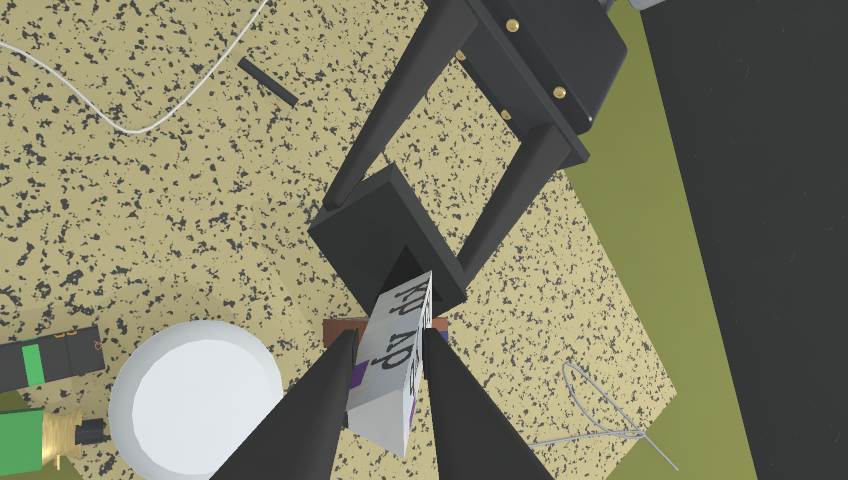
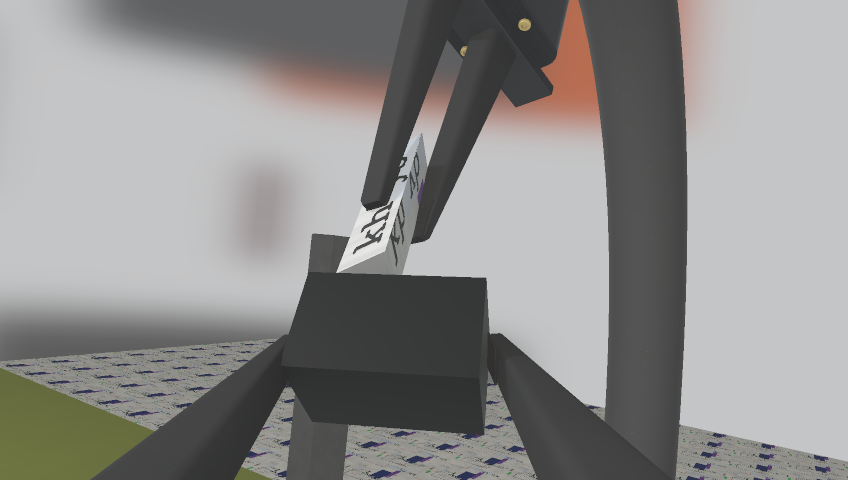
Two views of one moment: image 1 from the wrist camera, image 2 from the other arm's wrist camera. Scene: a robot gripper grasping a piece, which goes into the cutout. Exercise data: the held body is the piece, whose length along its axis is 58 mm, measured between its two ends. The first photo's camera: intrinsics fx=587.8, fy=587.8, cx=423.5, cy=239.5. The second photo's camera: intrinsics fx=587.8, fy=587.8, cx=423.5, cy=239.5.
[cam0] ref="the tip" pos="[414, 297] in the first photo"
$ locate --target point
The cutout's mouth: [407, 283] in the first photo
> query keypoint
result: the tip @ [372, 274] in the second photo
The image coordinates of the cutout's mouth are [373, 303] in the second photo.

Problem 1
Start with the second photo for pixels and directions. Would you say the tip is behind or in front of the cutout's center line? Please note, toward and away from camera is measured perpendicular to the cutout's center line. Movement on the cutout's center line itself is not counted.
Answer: in front
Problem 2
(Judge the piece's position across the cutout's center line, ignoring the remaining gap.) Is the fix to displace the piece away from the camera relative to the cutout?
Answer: Yes
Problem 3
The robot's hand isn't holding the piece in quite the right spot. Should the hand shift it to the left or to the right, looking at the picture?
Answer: It should shift it to the right.
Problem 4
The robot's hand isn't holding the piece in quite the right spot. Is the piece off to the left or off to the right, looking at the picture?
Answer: It's off to the left.
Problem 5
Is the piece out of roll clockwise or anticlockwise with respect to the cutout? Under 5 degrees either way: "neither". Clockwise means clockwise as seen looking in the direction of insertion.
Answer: clockwise
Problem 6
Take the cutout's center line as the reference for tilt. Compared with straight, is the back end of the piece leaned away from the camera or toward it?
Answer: Away from the camera
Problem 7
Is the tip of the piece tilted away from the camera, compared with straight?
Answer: No
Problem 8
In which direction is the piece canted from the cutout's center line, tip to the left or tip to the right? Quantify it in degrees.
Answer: left, 3.6 degrees
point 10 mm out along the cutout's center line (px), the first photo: [406, 297]
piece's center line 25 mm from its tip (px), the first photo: [401, 340]
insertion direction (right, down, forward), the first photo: [0.00, -0.33, 0.94]
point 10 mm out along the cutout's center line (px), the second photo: [380, 274]
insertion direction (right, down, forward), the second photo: [-0.13, 0.76, -0.64]
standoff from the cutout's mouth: 8.5 mm
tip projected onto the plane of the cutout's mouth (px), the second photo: [366, 300]
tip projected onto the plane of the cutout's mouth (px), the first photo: [414, 285]
